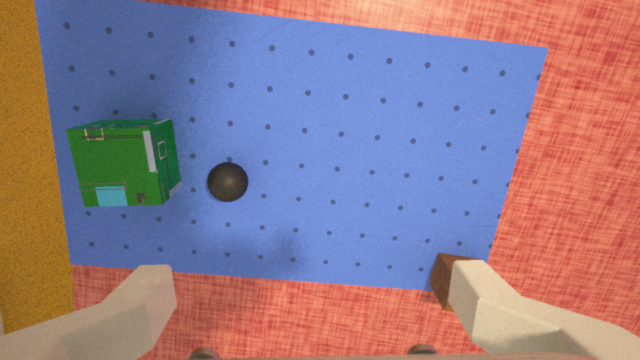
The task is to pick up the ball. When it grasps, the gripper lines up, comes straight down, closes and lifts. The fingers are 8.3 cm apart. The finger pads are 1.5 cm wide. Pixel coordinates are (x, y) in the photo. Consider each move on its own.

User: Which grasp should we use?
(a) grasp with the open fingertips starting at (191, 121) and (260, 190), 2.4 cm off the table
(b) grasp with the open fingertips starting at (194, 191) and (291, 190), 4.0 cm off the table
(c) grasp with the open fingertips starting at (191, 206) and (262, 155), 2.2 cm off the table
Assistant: (c)

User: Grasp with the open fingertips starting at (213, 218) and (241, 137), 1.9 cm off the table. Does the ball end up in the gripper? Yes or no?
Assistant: Yes

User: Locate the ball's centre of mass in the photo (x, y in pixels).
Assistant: (228, 181)
